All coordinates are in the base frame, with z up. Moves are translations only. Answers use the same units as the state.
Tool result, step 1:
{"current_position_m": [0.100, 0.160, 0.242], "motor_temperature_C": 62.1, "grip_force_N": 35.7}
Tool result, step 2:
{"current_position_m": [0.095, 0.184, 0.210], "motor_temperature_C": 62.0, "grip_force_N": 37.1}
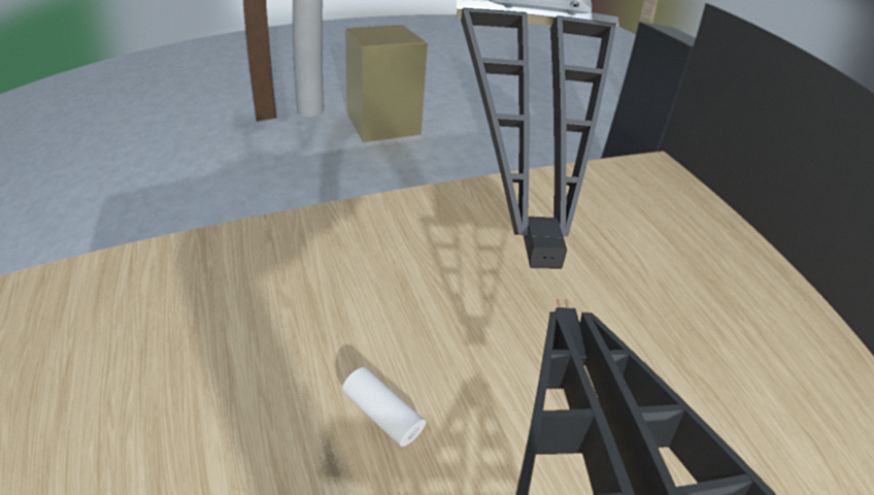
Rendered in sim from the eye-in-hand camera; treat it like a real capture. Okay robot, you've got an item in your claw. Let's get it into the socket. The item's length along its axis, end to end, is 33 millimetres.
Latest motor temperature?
62.0 C
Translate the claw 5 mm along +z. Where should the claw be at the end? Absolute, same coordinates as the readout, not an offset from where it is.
[0.095, 0.184, 0.215]
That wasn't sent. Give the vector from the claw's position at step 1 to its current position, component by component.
[-0.005, 0.024, -0.032]
